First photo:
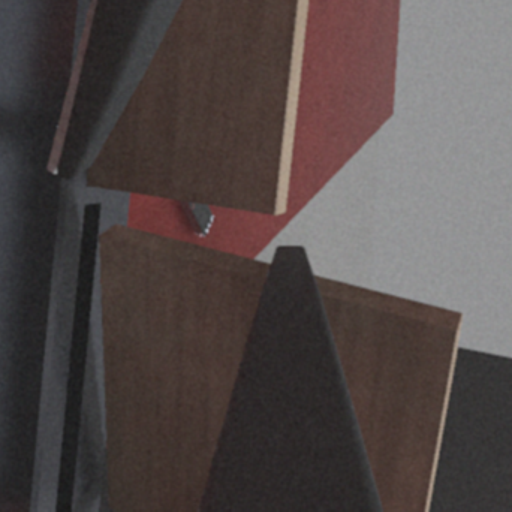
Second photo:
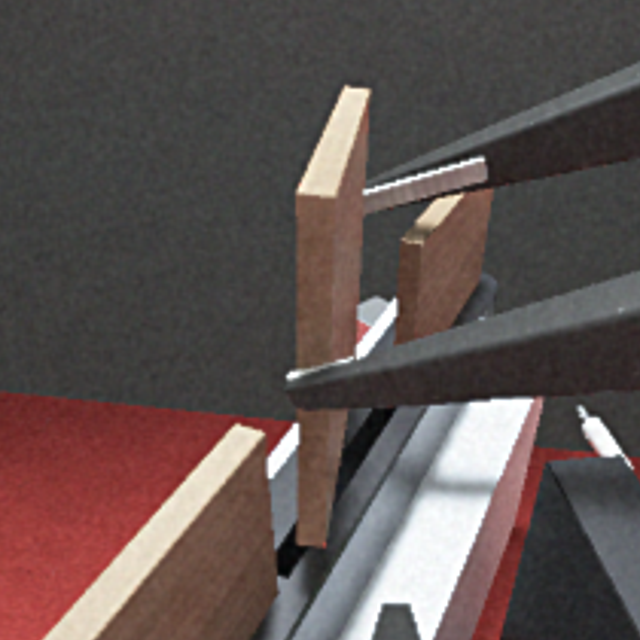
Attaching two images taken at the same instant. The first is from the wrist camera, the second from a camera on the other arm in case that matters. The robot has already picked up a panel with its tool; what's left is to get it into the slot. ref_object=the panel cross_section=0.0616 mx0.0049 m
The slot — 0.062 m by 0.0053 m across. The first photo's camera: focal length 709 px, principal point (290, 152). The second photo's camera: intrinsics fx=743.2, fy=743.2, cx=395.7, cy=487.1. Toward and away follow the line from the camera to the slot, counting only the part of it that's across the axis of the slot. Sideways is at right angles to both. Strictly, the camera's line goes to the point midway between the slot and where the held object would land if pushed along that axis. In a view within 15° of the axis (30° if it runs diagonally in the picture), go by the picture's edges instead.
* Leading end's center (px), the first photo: (111, 375)
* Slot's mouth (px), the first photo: (77, 368)
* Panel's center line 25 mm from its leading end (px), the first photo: (230, 415)
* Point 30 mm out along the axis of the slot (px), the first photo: (223, 405)
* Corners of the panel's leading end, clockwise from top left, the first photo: (98, 234), (114, 223), (122, 490), (108, 507)
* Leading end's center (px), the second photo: (330, 444)
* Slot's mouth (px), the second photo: (343, 471)
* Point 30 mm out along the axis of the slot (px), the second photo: (345, 349)
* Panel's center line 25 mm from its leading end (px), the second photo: (334, 336)
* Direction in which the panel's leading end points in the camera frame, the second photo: [-0.08, 0.77, 0.63]
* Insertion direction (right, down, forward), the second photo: [-0.06, 0.73, 0.68]
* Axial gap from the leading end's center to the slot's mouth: 5.2 mm
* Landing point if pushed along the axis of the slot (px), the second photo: (330, 463)
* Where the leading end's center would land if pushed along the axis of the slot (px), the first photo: (87, 369)
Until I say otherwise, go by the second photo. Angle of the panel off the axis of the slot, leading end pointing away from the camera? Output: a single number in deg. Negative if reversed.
-4
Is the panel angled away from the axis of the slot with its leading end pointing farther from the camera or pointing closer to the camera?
Closer
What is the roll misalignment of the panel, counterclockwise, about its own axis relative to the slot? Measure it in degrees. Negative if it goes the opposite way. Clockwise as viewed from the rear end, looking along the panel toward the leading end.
18
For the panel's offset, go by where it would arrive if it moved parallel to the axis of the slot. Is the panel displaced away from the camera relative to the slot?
Yes
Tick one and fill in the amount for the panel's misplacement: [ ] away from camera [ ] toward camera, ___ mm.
Away from camera, 2.5 mm
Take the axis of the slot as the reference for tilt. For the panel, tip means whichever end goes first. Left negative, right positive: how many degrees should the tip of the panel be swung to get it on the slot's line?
2°
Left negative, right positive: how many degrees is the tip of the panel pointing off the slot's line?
-2°
